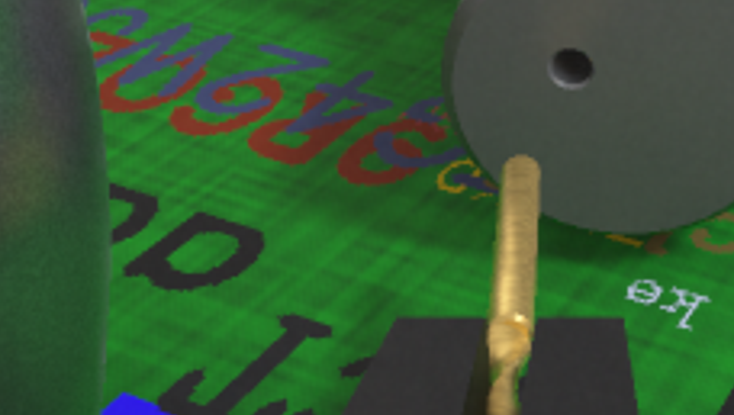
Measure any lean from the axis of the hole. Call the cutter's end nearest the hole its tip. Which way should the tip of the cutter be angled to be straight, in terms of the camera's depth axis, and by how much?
Toward the camera, 6.3°
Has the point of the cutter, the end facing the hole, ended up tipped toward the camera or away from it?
Away from it
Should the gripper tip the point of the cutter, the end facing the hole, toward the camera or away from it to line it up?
Toward the camera
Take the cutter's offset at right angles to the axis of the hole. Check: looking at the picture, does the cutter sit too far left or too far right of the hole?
Too far left
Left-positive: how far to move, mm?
-3 mm
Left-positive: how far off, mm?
3 mm
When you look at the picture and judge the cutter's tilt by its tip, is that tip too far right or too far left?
The tip is too far left.
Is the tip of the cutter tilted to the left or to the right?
The tip is tilted to the left.
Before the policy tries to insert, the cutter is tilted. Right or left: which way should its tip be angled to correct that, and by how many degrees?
Right, 5.7 degrees
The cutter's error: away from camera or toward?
Away from the camera.
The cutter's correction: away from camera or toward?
Toward the camera.
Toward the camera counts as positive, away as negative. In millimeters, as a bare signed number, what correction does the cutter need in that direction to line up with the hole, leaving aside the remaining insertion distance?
7
